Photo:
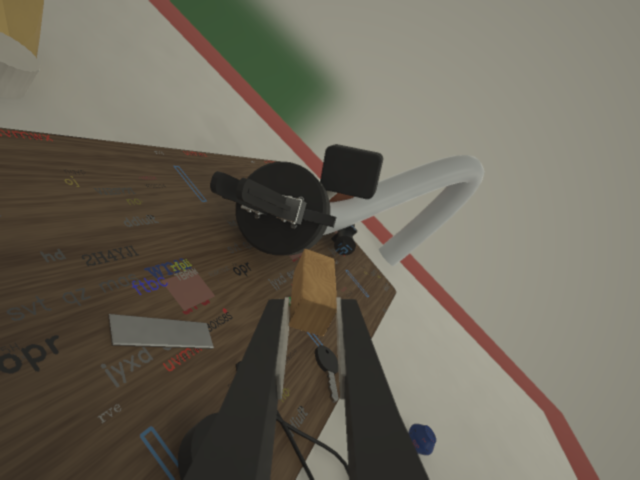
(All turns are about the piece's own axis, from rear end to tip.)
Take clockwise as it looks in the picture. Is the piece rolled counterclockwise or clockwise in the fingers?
clockwise
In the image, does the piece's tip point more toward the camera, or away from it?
away
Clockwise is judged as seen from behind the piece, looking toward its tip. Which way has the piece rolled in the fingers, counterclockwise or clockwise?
clockwise
